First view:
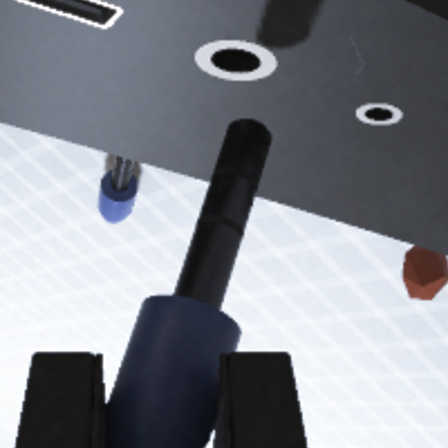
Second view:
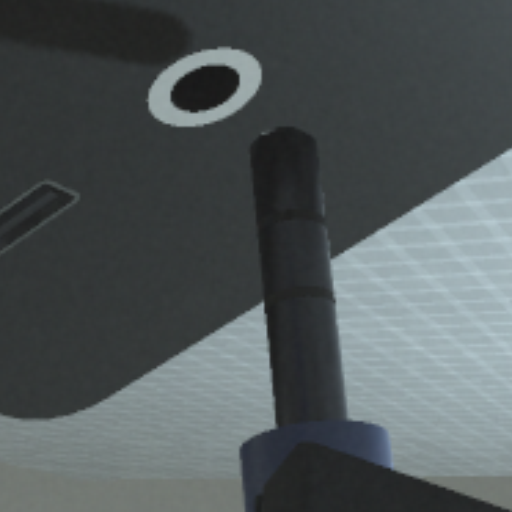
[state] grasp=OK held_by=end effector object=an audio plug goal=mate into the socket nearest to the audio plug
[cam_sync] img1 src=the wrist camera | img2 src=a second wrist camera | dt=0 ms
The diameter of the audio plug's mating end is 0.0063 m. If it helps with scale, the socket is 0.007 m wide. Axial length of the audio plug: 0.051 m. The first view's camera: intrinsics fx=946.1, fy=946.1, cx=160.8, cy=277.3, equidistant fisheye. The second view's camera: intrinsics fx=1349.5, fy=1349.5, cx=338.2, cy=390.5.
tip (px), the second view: (282, 138)
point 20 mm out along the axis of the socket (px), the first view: (222, 194)
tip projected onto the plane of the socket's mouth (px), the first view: (256, 76)
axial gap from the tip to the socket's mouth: 8.1 mm
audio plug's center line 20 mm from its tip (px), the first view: (213, 251)
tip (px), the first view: (251, 128)
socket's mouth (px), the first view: (235, 60)
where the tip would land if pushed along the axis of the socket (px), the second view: (255, 70)
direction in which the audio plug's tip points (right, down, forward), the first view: [0.29, -0.86, 0.41]
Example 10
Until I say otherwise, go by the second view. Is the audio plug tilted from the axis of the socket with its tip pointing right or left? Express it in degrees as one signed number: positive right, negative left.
+14
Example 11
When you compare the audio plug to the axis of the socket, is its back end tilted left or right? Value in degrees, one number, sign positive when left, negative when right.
+14
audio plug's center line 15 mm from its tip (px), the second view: (297, 285)
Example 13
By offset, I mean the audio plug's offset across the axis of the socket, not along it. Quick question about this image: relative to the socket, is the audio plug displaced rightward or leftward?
It's displaced rightward.
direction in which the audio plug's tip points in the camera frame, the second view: [-0.11, -0.94, 0.33]
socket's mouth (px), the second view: (205, 88)
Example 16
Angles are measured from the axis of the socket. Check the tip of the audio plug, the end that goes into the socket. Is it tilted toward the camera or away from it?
Toward the camera
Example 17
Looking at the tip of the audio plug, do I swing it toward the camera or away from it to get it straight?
Away
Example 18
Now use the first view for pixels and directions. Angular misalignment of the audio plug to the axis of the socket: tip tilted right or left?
right
